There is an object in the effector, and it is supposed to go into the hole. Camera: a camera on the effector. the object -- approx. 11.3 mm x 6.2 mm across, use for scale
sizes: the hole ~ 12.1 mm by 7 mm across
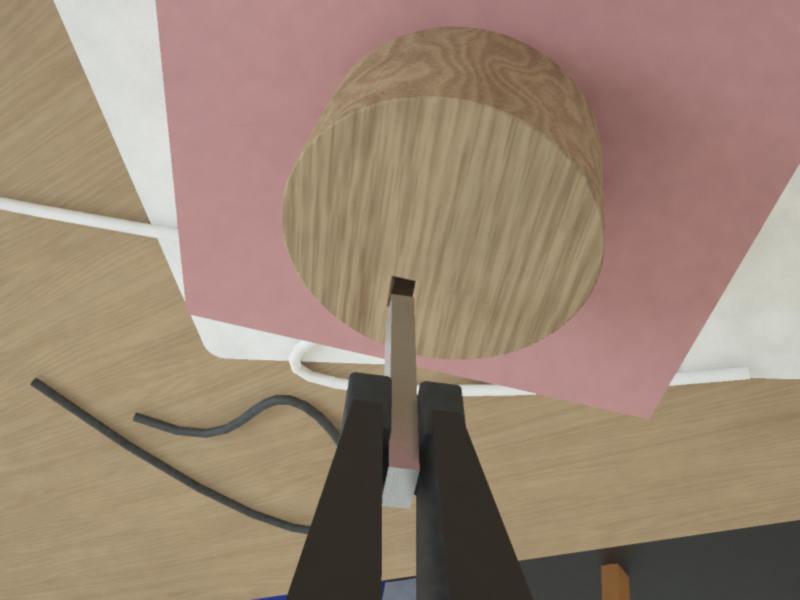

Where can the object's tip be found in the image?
(399, 312)

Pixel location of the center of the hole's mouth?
(401, 294)

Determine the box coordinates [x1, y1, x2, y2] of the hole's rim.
[387, 276, 415, 311]

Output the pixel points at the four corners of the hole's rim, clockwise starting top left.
(392, 276), (415, 281), (410, 311), (387, 306)

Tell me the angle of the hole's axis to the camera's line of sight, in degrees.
43

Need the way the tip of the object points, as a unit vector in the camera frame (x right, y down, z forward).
[0.00, -0.54, 0.84]

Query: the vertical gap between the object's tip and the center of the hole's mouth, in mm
12.0

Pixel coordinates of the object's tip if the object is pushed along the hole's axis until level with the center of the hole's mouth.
(407, 284)

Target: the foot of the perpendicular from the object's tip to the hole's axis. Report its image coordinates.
(393, 322)

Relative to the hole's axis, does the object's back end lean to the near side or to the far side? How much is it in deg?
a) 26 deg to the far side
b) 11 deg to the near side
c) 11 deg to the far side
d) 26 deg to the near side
b

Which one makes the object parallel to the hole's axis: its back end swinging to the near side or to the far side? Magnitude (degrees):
11 deg to the far side

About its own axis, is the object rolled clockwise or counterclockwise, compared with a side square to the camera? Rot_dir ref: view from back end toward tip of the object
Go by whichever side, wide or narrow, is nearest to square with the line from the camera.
clockwise

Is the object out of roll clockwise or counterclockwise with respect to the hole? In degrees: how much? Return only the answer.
1 deg clockwise

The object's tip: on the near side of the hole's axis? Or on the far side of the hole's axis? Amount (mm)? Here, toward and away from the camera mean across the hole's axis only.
4.2 mm to the near side

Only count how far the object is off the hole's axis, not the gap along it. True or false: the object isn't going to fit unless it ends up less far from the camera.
False
